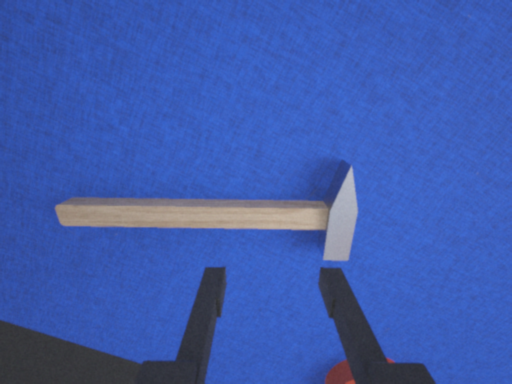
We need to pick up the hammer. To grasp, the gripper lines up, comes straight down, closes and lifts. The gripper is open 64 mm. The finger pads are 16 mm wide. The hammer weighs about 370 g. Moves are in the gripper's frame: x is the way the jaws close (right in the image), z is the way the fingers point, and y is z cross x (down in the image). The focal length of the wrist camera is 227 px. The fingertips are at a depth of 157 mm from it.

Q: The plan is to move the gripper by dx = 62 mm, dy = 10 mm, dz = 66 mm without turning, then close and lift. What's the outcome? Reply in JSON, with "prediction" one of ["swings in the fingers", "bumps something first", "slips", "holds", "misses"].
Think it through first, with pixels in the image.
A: Open fingertips: (299, 235) and (364, 235)
Their height above the table: 10 mm
Way in: clear.
The fingers overlap it by 14 mm from their tips.
Width at the pads: 23 mm
Once gripped, the pads press on it head-on.
Weight: about 370 g
Center of mass: (315, 218), 28 mm horizontally from the middle of where it's gripped
The pads can hold that.
Answer: {"prediction": "holds"}

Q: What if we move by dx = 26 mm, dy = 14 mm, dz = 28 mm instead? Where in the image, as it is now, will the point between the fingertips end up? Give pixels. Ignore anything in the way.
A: (302, 264)

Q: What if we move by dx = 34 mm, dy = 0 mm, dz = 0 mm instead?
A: (321, 275)

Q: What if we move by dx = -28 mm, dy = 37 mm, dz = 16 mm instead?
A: (236, 297)

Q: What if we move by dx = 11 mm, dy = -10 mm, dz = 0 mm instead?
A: (289, 263)
